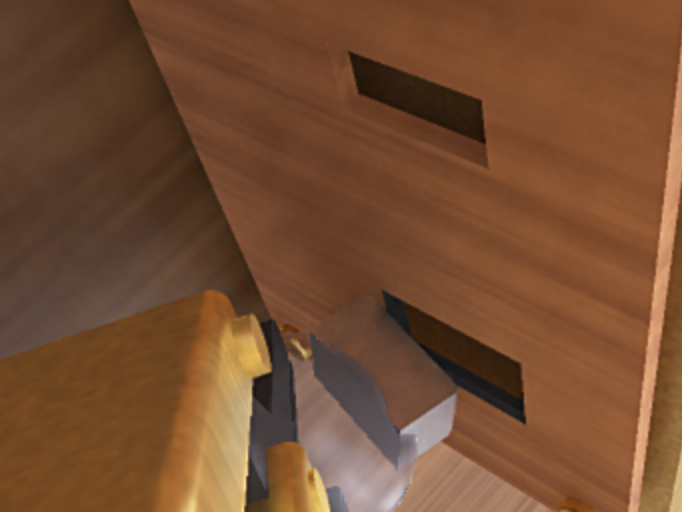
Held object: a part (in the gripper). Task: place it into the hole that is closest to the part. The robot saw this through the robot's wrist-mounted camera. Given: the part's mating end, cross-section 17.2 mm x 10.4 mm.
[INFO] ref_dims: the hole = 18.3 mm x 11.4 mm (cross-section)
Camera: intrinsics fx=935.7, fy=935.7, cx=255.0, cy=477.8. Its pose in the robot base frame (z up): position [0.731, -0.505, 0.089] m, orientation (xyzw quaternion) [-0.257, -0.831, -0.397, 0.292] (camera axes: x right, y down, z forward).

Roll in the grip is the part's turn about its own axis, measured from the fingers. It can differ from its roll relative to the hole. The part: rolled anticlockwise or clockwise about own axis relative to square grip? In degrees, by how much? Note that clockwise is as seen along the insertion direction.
clockwise, 30.3°
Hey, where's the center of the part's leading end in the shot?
[411, 362]
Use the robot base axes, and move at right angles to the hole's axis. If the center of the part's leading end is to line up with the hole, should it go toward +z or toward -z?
+z
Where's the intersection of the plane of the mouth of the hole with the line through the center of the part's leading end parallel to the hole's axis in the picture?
[425, 347]
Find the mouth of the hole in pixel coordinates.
[453, 357]
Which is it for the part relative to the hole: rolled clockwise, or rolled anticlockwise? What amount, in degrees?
clockwise, 9.6°
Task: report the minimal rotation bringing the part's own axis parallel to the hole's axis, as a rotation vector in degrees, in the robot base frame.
[2, -11, 7]
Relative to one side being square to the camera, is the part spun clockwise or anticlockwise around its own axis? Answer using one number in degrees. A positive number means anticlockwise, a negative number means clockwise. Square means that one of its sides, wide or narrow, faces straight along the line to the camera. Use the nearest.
24.7
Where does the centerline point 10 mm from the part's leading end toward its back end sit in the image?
[346, 406]
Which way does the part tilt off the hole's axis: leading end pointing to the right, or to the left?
right
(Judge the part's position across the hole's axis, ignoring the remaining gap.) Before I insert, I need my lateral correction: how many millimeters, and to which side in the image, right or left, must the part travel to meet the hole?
3.4 mm, right
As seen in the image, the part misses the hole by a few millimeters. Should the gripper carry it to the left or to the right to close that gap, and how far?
To the right, 3.4 mm
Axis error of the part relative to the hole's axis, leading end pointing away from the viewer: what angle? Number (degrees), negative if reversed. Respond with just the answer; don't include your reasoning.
0.4
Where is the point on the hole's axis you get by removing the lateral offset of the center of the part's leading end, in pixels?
[440, 372]
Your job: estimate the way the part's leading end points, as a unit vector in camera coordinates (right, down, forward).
[0.82, -0.55, 0.16]
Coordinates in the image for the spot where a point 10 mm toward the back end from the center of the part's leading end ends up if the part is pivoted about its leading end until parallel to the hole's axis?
[359, 420]
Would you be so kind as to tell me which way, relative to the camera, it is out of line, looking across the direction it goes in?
Away from the camera
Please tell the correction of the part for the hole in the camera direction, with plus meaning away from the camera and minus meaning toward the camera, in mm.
-3.5 mm
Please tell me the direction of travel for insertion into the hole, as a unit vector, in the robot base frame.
[-0.99, -0.13, 0.00]
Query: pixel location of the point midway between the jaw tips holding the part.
[255, 447]
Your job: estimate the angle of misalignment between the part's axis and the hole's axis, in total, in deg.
13.3°
